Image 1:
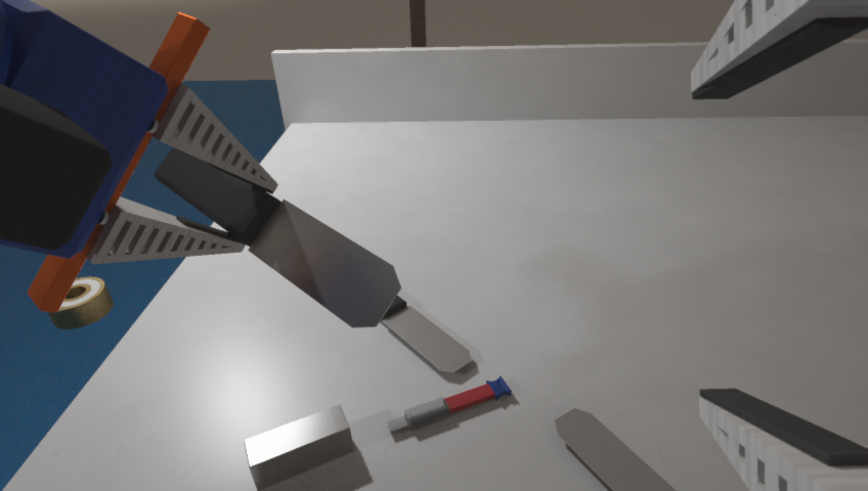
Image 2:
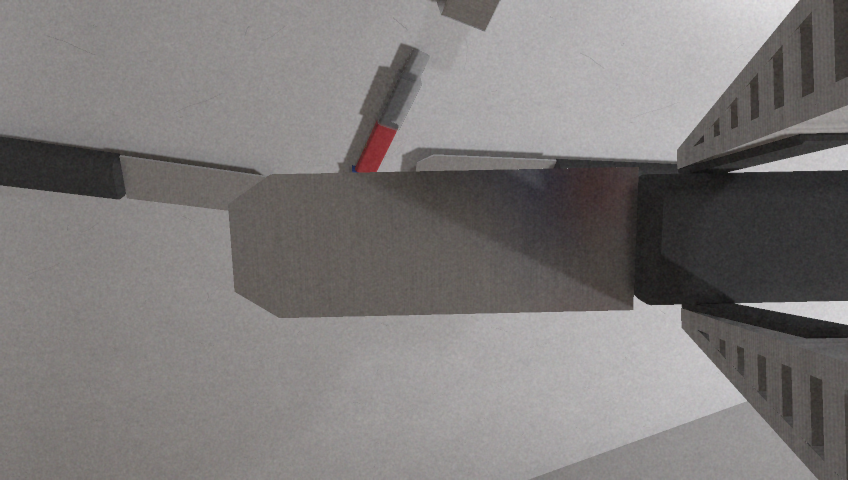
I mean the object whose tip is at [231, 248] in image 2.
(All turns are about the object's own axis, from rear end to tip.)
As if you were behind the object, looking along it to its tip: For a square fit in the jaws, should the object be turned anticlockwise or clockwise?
clockwise

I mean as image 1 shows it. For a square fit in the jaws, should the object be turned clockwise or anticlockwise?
anticlockwise

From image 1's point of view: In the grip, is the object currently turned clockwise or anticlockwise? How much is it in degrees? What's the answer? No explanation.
clockwise, 8°
